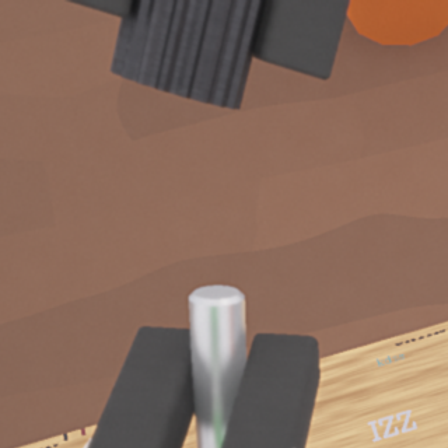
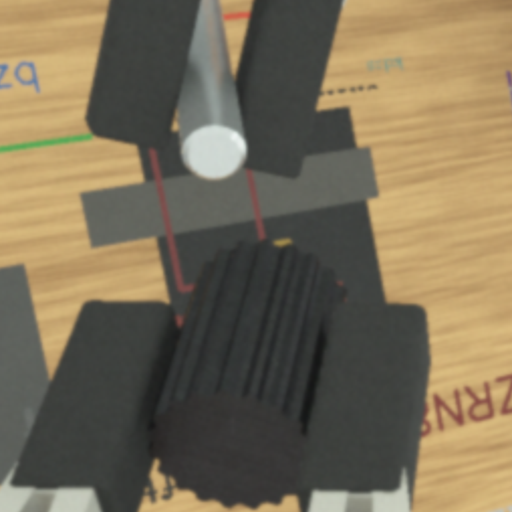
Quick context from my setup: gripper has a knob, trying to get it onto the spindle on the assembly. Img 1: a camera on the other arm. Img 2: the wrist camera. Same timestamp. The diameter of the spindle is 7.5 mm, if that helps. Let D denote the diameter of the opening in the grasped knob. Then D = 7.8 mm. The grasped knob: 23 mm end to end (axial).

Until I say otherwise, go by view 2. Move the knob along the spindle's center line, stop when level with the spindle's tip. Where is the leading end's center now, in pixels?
[248, 161]
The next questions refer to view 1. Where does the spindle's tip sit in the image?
[216, 292]
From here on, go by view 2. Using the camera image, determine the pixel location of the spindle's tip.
[214, 155]
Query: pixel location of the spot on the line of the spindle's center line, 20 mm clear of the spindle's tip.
[229, 256]
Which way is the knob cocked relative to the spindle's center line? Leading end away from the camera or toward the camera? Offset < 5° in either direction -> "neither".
neither
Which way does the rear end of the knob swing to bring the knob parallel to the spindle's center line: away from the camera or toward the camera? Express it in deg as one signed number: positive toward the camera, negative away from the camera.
+1
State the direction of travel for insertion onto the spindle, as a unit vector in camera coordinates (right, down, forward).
[-0.26, -0.64, 0.72]
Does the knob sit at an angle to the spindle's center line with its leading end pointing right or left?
Right
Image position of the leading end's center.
[272, 299]
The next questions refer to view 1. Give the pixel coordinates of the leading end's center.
[176, 90]
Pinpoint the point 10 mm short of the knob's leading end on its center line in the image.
[194, 10]
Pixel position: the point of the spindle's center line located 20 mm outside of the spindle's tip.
[210, 145]
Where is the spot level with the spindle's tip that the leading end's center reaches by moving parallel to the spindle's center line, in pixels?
[186, 291]
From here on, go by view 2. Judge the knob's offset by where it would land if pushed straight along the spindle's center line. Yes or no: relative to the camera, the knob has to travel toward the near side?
Yes
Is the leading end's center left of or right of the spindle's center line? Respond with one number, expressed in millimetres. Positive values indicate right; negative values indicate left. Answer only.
+4
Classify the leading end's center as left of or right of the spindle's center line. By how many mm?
4 mm right
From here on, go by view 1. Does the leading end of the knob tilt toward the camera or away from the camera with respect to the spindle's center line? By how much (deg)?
3° toward
